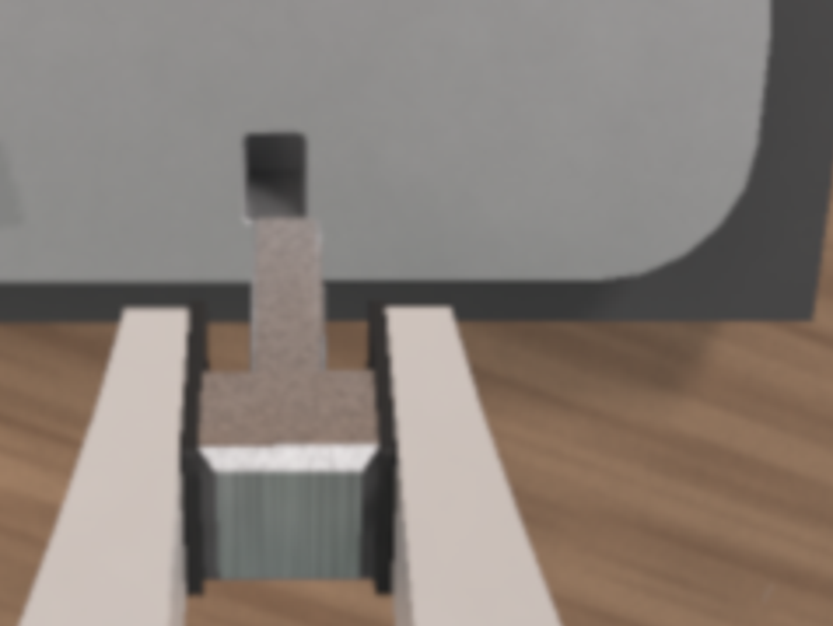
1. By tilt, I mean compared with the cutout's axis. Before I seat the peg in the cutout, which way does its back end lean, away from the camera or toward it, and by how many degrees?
Away from the camera, by 7 degrees.
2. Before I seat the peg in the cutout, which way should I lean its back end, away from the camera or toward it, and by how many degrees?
Toward the camera, by 7 degrees.
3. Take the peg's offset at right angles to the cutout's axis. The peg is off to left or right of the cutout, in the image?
Right
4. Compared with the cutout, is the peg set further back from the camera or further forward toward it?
Further forward
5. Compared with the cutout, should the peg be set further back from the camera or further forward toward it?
Further back
